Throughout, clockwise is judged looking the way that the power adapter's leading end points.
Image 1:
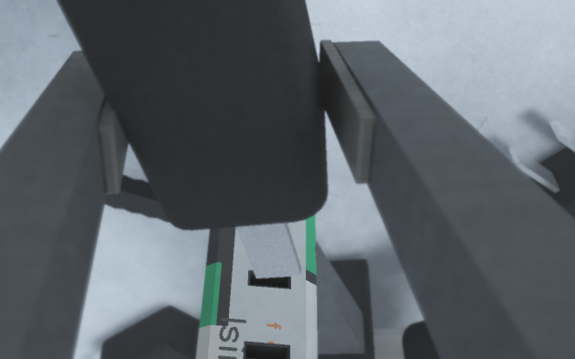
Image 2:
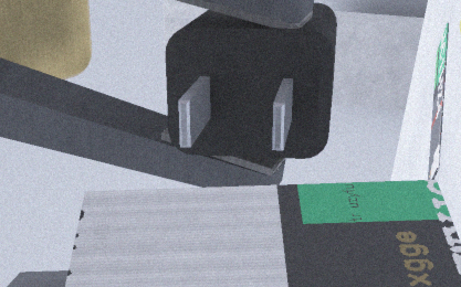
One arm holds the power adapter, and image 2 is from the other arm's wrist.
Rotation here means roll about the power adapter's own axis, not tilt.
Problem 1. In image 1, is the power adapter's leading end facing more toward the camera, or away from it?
away
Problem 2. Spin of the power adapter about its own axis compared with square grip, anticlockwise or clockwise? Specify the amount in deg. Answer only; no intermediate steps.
clockwise, 8°
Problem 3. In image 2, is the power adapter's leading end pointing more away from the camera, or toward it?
toward
